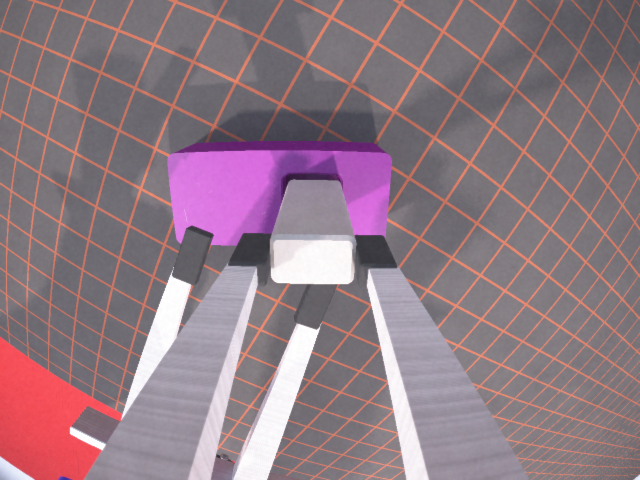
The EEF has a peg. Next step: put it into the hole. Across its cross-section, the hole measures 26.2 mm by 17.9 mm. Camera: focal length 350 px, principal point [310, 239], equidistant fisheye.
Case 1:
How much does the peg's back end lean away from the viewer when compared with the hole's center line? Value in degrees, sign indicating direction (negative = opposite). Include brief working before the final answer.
If it were straight, the peg would be seen about 16° from end-on
It's seen about 16° from end-on
Its back end leans 16 - 16 = 0°
Answer: 0
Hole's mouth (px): [311, 193]
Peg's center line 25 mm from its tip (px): [313, 213]
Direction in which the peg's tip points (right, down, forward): [0.02, -0.39, 0.92]
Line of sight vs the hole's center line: 16°
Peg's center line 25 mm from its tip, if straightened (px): [314, 214]
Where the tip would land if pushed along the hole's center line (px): [314, 194]
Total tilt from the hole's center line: 0°
